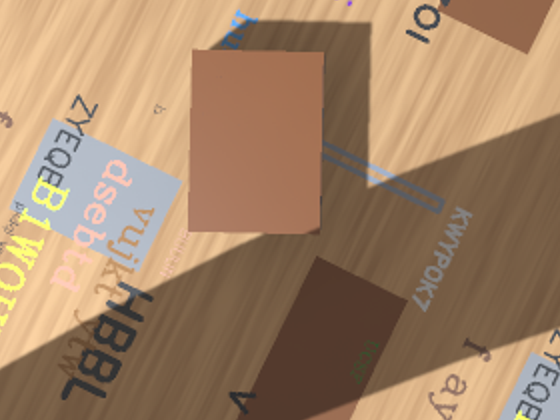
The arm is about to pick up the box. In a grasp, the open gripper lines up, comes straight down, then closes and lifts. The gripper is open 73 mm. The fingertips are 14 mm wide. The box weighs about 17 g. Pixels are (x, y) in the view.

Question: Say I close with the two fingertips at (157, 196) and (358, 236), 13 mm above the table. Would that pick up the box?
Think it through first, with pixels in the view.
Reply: Way in: clear.
The fingers overlap it by 10 mm from their tips.
Width at the pads: 47 mm
Once gripped, the pads press on it about 5° from head-on.
Weight: about 17 g
Center of mass: (258, 141), 27 mm horizontally from the middle of where it's gripped
The pads can hold that.
Answer: Yes.
